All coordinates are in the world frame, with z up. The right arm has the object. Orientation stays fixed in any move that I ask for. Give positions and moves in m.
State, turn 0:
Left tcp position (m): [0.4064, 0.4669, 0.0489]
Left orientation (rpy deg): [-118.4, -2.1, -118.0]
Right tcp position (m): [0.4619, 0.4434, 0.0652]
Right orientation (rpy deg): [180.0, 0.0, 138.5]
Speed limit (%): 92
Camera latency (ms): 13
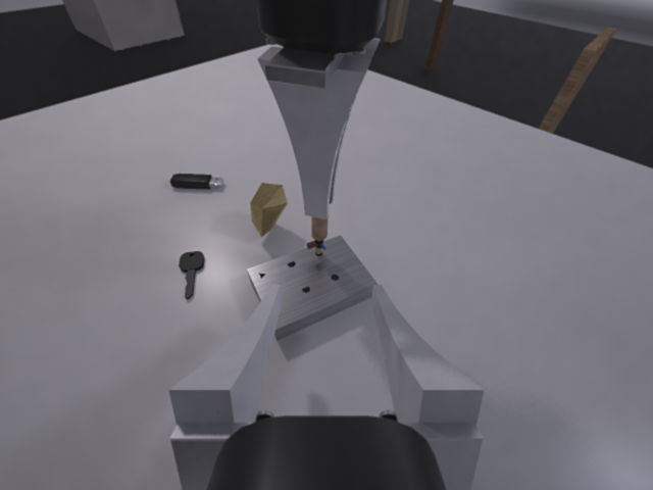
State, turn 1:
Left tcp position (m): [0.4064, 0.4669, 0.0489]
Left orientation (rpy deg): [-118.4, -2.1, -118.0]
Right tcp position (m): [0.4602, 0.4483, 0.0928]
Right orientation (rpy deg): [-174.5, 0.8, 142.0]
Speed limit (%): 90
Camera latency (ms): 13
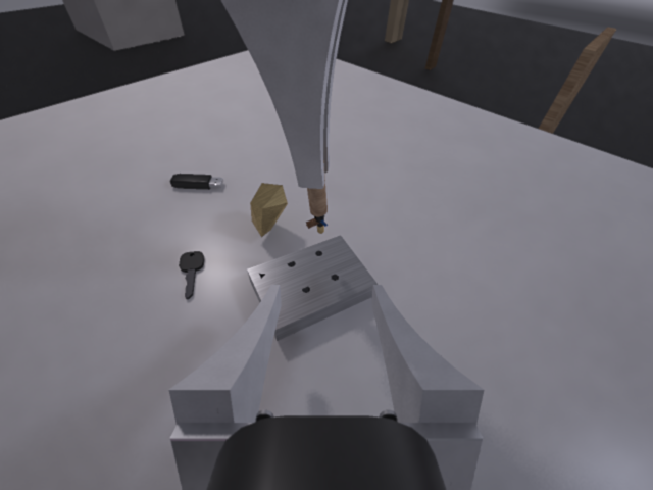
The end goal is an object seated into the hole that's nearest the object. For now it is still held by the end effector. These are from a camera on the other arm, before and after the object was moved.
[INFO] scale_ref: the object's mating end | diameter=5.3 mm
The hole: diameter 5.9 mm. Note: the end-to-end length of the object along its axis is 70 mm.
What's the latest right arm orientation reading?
[-174.5, 0.8, 142.0]

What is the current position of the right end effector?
[0.4602, 0.4483, 0.0928]
